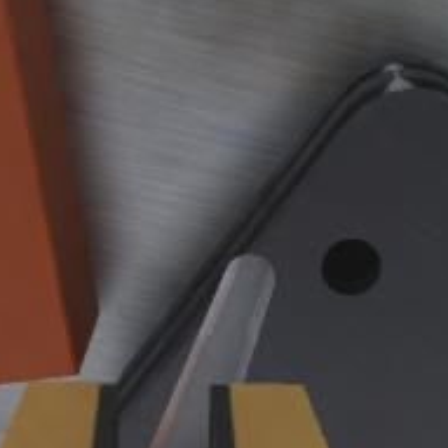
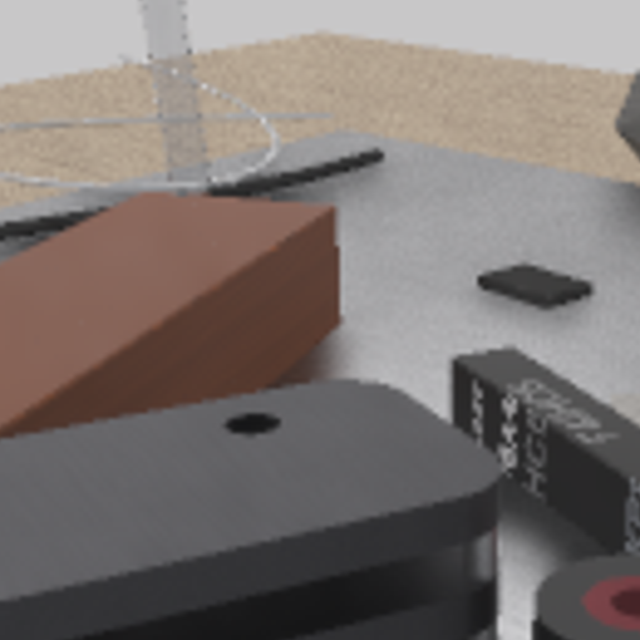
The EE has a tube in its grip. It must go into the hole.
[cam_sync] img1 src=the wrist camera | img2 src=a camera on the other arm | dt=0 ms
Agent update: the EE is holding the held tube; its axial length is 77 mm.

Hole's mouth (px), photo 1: (351, 267)
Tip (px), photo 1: (249, 278)
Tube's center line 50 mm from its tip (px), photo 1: (192, 432)
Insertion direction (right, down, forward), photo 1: [0.14, -0.41, 0.90]
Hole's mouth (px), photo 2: (252, 424)
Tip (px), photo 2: (191, 191)
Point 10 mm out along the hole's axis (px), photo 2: (249, 365)
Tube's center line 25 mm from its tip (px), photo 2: (165, 27)
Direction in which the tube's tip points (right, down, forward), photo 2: [0.09, 0.90, 0.43]
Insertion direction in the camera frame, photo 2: [0.00, 0.88, 0.47]
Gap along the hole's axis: 34 mm
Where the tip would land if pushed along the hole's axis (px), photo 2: (207, 392)
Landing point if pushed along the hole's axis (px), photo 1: (254, 209)

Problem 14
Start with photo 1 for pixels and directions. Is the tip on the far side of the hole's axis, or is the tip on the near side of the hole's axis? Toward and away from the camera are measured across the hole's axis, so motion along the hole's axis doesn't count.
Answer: Near side

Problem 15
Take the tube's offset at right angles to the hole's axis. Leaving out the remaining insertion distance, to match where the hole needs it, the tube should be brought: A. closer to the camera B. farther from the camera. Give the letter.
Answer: B

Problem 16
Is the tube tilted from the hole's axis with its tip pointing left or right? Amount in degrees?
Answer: Right, 5°

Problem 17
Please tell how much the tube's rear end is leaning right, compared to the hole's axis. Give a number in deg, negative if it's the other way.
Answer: -5

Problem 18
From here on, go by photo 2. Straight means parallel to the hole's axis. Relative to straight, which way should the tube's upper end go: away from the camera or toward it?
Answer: Its upper end should go toward the camera.

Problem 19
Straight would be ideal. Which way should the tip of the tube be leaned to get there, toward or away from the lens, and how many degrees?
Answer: Away from the lens, 3°
